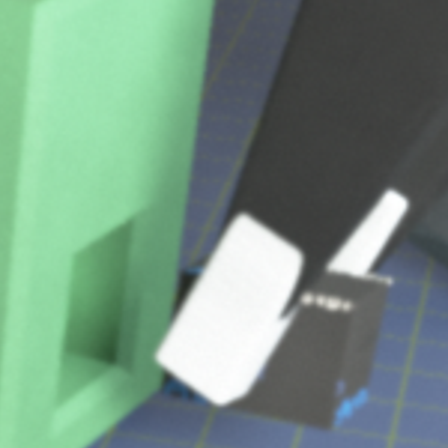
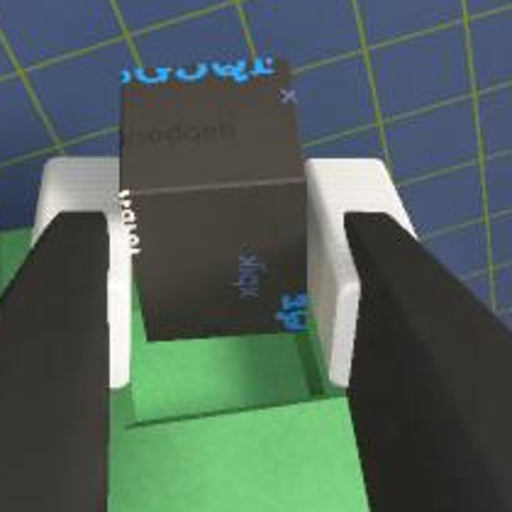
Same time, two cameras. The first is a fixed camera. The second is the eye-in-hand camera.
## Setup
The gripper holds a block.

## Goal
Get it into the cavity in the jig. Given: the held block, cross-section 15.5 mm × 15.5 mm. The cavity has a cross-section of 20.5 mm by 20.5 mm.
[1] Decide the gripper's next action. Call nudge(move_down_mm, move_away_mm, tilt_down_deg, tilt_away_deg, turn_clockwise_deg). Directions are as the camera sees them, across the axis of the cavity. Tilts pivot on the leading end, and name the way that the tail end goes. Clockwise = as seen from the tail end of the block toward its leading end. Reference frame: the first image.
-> nudge(2.6, 1.2, 2, -3, -7)
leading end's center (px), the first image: [189, 319]
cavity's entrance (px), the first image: [103, 319]
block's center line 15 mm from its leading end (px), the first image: [306, 343]
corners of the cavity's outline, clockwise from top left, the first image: [76, 266], [146, 219], [127, 368], [59, 420]
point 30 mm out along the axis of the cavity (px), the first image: [326, 375]
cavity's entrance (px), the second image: [215, 322]
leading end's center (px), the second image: [222, 275]
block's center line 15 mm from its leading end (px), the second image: [213, 174]
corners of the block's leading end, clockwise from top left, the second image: [146, 223], [291, 212], [306, 332], [147, 344]
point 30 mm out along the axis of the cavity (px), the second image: [217, 124]
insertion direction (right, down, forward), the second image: [0.05, 0.64, 0.76]
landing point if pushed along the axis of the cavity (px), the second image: [221, 342]
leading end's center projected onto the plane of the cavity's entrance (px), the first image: [105, 298]
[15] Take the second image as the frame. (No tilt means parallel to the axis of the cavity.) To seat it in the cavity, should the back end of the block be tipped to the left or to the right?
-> right
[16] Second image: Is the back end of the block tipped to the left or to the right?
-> left
